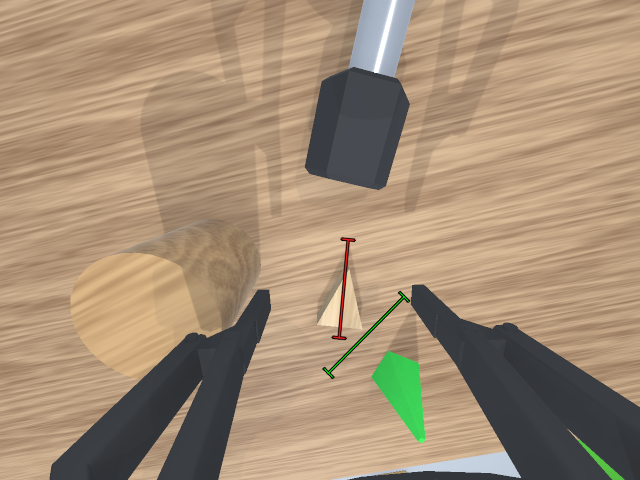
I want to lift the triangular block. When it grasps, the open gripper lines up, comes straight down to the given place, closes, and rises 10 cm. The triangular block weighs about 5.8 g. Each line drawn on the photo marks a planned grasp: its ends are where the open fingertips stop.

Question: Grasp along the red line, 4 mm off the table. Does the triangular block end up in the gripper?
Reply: Yes
